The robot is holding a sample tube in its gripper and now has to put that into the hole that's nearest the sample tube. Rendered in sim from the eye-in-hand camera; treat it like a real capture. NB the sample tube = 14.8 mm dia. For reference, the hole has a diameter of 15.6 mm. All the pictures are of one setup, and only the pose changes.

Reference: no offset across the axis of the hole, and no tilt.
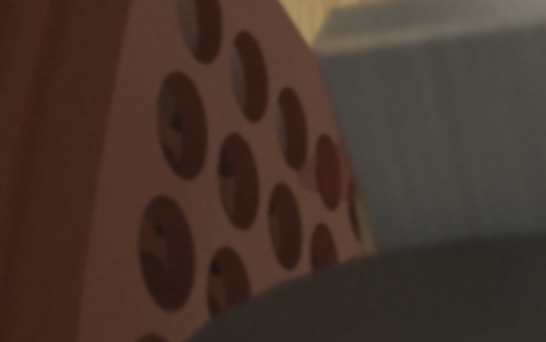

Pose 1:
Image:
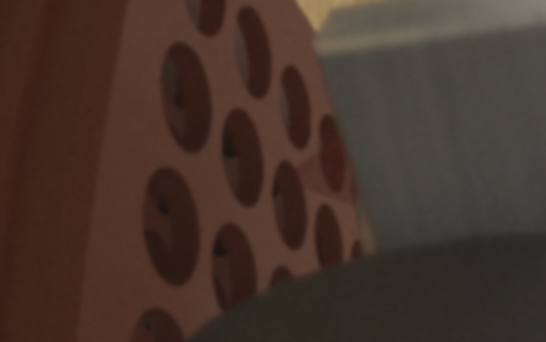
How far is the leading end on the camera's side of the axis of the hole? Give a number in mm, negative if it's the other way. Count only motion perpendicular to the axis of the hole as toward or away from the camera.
-2

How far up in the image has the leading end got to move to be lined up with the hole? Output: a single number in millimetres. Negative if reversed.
4

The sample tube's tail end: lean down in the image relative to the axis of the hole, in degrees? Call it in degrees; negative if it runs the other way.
1
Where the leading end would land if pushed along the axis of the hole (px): (252, 181)

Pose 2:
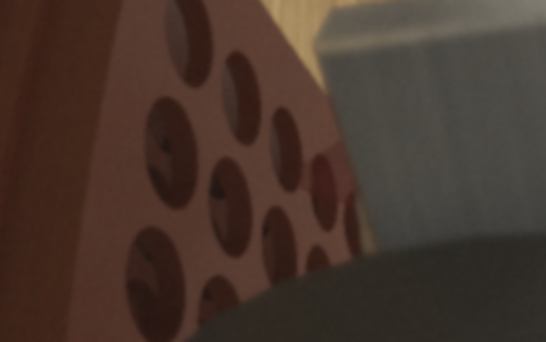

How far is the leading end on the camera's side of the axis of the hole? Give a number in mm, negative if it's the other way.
-4

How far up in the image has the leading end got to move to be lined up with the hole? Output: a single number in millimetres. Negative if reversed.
-4

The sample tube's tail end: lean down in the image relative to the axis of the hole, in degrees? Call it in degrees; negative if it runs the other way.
0
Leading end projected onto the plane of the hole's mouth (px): (240, 183)

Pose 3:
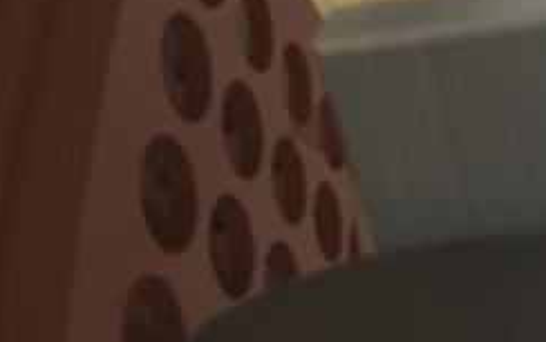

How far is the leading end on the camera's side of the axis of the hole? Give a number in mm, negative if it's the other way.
0

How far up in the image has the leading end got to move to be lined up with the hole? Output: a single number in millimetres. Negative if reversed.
0

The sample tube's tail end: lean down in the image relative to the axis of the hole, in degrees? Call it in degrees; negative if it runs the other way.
11
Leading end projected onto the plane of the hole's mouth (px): (243, 130)

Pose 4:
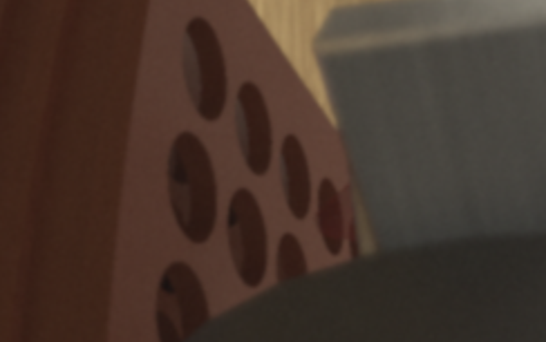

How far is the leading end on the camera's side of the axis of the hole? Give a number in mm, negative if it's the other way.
-5

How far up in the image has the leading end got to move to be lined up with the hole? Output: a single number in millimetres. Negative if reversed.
-1

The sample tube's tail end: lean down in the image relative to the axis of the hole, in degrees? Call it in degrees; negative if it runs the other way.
-9
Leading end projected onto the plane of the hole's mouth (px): (259, 230)

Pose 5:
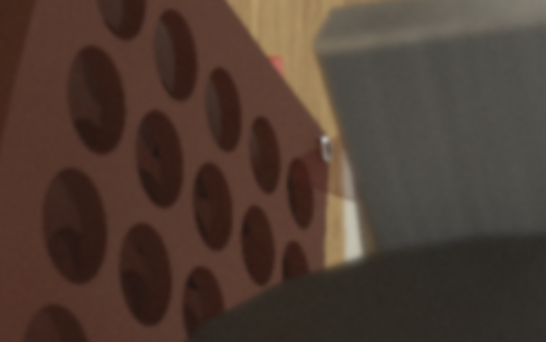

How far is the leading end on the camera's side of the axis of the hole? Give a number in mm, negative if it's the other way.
-3

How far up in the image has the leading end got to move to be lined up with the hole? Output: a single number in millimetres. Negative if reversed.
4

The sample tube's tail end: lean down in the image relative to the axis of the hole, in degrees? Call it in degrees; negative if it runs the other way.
1
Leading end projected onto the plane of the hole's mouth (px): (172, 182)

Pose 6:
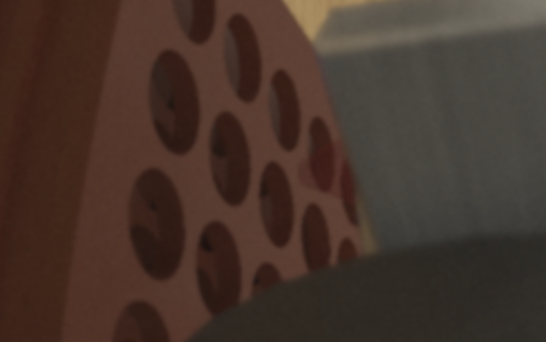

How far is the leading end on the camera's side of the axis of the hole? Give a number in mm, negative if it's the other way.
3

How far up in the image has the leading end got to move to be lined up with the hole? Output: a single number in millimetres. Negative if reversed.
3

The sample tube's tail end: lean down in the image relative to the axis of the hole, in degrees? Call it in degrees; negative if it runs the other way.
0
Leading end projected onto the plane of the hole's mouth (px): (224, 180)

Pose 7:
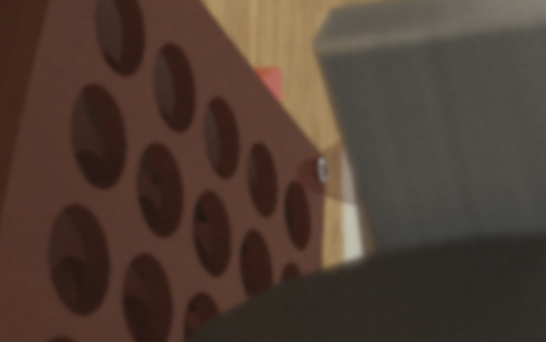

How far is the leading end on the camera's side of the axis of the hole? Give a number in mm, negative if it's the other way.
0

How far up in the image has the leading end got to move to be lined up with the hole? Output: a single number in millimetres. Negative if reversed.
0

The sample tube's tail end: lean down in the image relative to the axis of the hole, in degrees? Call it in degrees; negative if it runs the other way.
0
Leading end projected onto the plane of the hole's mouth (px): (161, 189)
